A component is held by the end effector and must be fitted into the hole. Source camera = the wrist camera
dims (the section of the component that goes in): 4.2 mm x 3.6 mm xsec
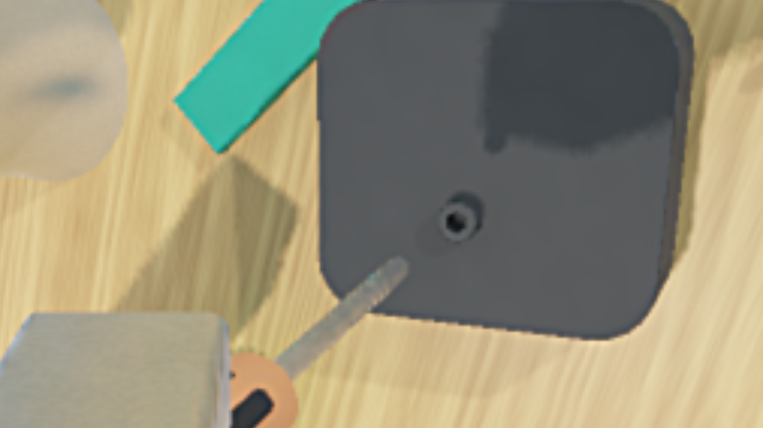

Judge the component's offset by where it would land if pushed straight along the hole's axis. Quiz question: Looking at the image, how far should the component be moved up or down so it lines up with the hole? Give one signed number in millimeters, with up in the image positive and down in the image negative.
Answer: -1.3 mm

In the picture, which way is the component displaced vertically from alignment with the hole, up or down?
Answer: Up

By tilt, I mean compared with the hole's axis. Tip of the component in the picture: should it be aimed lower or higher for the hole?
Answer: lower

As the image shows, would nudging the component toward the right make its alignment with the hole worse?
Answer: Yes
